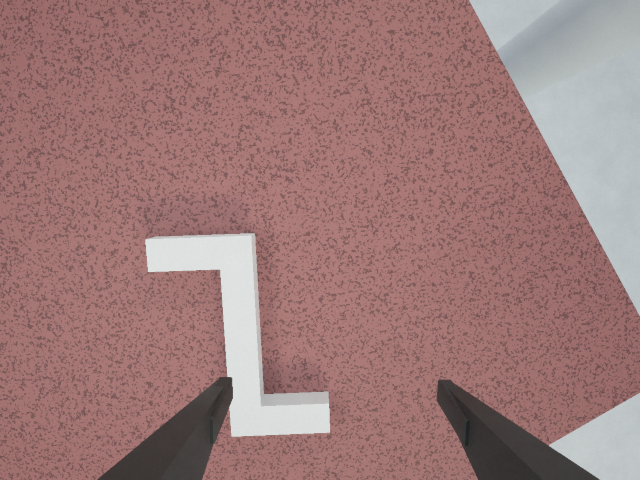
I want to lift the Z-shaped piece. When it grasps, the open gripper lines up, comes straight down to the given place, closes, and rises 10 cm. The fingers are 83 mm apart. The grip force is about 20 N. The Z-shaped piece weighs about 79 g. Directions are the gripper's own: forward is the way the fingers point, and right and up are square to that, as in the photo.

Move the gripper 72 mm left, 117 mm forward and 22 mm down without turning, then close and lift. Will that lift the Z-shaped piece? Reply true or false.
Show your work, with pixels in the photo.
Open fingertips: (169, 332) and (283, 333)
Their height above the table: 5 mm
Way in: clear.
The fingers overlap it by 11 mm from their tips.
Width at the pads: 22 mm
Once gripped, the pads press on it head-on.
Weight: about 79 g
Center of mass: (243, 335), 1 mm horizontally from the middle of where it's gripped
The pads can hold that.
Answer: true

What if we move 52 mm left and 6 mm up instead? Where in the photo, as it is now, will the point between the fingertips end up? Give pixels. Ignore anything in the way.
(206, 374)

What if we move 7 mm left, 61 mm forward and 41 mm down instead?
(315, 400)
